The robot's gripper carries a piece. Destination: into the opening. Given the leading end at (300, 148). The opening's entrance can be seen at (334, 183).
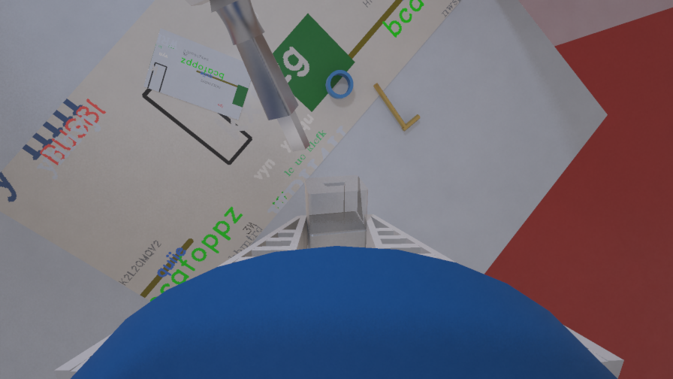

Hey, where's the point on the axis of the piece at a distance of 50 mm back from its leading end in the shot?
(232, 4)

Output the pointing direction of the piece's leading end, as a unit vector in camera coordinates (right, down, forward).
[0.33, 0.77, 0.55]

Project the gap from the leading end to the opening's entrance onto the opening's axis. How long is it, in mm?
13.0 mm

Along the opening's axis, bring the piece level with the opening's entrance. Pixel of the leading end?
(302, 180)

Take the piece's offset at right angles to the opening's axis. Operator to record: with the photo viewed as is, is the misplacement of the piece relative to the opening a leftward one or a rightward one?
Leftward

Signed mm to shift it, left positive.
-12.9 mm

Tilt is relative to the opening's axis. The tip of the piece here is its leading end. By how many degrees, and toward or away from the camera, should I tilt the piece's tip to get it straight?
14 degrees, toward the camera.

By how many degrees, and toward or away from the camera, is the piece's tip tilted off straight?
14 degrees, away from the camera.

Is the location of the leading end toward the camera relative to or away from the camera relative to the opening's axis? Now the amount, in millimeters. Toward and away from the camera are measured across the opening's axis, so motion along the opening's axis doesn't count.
Away, 4.9 mm

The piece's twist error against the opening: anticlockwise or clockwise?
The twist error is clockwise.

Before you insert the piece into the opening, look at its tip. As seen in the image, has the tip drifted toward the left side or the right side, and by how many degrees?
The right side, 20 degrees

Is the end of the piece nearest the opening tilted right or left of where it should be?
right
